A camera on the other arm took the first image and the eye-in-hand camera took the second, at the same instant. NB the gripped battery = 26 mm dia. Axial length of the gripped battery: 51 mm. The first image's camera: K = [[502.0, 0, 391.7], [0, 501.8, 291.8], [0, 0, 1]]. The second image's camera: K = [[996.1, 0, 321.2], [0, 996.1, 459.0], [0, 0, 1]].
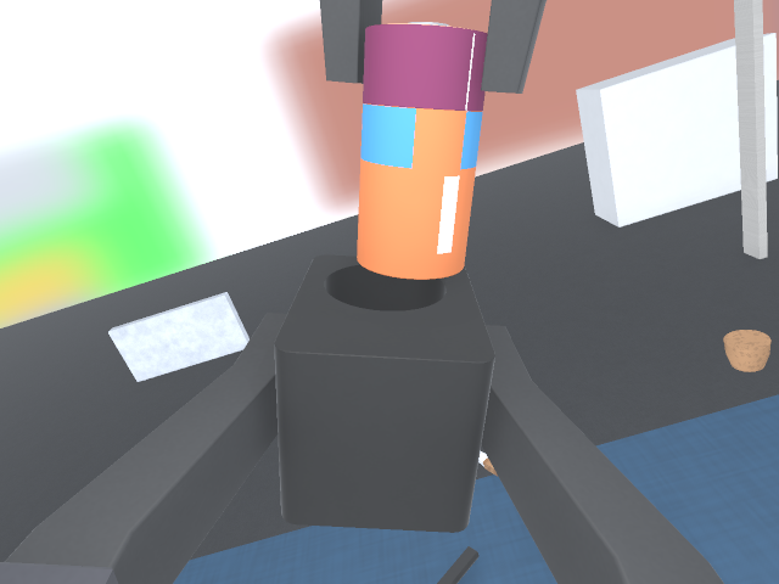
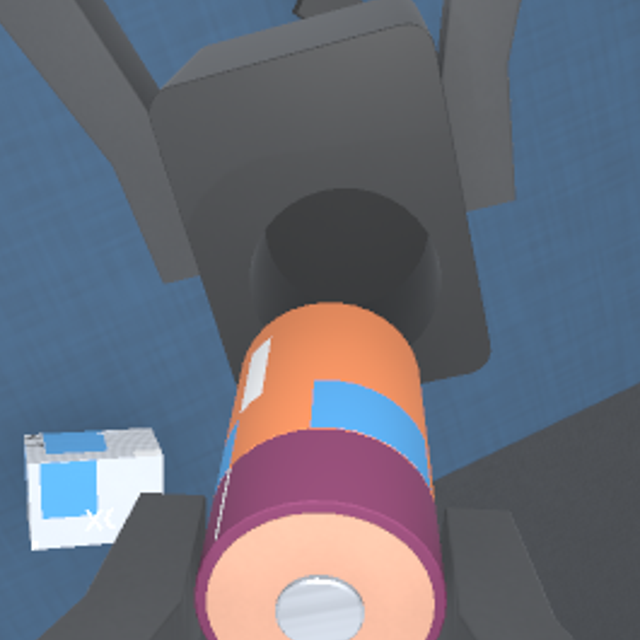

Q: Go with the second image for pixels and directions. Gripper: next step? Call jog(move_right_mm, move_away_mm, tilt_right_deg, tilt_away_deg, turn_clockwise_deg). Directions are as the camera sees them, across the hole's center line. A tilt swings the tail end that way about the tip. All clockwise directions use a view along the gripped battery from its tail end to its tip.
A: jog(1.5, -15.3, 0, -2, 0)
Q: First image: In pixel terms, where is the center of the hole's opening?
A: (385, 284)
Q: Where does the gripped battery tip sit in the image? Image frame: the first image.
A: (410, 261)
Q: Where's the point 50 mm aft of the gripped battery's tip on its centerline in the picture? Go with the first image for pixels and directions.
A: (428, 31)
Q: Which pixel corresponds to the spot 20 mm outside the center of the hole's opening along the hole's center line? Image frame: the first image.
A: (390, 193)
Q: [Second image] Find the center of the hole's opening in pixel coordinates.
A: (344, 283)
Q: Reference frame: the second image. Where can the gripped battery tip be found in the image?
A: (330, 385)
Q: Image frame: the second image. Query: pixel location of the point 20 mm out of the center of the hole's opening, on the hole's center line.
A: (343, 340)
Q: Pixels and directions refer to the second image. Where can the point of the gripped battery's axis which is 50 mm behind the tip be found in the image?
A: (320, 607)
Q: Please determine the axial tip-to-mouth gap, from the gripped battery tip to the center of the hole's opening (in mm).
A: 0.5 mm
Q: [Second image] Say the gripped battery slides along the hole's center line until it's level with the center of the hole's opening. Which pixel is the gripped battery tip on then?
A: (330, 383)
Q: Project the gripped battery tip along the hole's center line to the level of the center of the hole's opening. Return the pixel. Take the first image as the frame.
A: (410, 263)
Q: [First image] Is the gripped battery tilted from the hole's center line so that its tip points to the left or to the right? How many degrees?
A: 0°
